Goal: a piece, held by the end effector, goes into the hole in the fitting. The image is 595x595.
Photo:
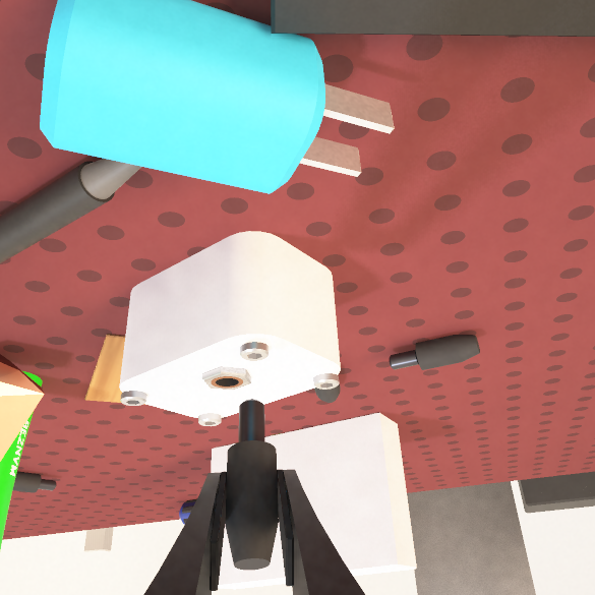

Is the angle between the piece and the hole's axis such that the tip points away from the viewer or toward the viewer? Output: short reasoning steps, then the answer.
If it were straight, the piece would be seen about 71° from end-on
It's seen about 61° from end-on
Its rear end leans 71 - 61 = 10° toward the viewer, so its tip points away from the viewer
Final answer: Away

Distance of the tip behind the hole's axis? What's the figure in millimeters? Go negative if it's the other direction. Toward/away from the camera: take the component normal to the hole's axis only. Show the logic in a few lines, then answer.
Tip at (251, 403), hole at (227, 382)
Gap along the axis ≈ 12.5 mm
Pushed straight in, it lands at (251, 349)
Its miss has a component of 31.9 px toward the viewer
Scale that way ≈ 1.57 px/mm
Offset = 31.9 / 1.57 = 20.3 mm
Final answer: -20.3

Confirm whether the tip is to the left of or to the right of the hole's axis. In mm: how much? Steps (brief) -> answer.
Tip at (251, 403), hole at (227, 382)
Gap along the axis ≈ 12.5 mm
Pushed straight in, it lands at (251, 349)
Its miss has a component of 24.1 px to the right
Scale that way ≈ 4.16 px/mm
Offset = 24.1 / 4.16 = 5.8 mm
Final answer: Right, 5.8 mm
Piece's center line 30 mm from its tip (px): (252, 551)
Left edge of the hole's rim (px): (215, 382)
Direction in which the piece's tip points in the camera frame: [-0.07, -0.71, 0.70]
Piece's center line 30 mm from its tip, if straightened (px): (252, 558)
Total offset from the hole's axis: 21.1 mm
